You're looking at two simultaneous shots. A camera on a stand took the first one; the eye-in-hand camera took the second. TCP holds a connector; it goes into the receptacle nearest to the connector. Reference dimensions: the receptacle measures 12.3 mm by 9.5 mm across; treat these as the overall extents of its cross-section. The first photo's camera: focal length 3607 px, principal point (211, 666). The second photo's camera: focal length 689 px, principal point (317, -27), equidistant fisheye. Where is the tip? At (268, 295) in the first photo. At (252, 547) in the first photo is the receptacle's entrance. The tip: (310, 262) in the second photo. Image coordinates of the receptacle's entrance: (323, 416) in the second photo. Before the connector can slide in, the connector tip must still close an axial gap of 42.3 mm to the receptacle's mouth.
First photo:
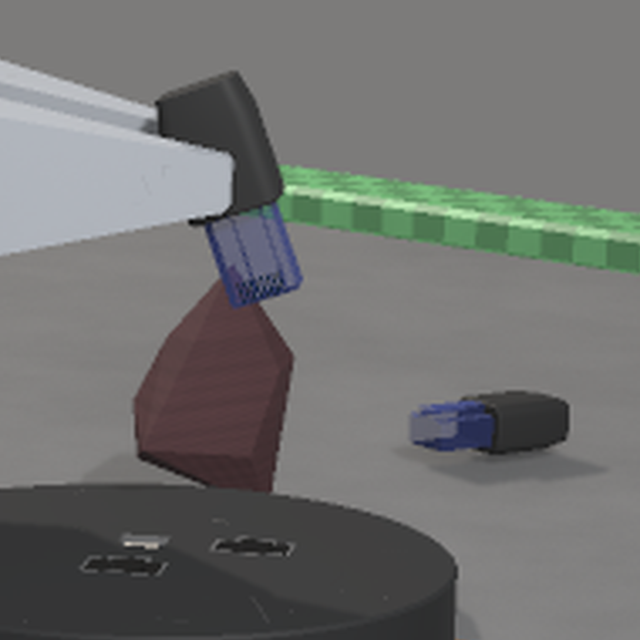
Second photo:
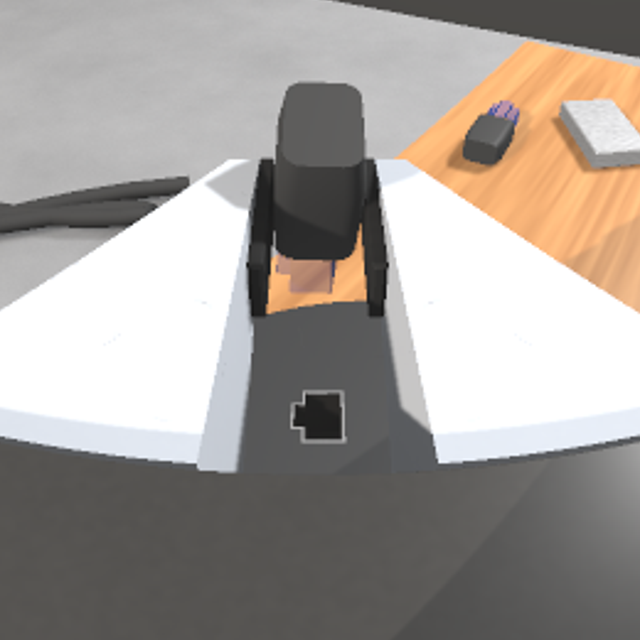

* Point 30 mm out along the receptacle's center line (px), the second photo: (324, 318)
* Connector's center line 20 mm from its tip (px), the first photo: (228, 180)
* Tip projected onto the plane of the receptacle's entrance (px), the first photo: (260, 545)
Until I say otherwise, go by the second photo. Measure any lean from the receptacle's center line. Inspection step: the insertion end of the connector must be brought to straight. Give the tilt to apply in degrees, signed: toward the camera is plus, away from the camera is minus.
20.3°
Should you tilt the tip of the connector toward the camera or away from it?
toward
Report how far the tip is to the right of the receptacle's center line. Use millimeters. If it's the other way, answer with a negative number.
-2.2
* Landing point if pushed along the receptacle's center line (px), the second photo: (312, 412)
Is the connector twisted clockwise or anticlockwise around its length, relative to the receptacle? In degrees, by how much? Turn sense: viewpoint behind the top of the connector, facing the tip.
0.0°
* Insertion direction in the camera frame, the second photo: [0.00, 0.95, 0.30]
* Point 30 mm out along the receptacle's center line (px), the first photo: (257, 371)
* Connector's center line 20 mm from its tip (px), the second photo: (316, 196)
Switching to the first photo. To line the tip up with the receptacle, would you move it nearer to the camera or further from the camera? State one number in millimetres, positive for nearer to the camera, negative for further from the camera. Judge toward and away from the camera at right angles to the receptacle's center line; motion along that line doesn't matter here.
2.0
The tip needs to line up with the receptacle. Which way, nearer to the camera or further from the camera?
Nearer
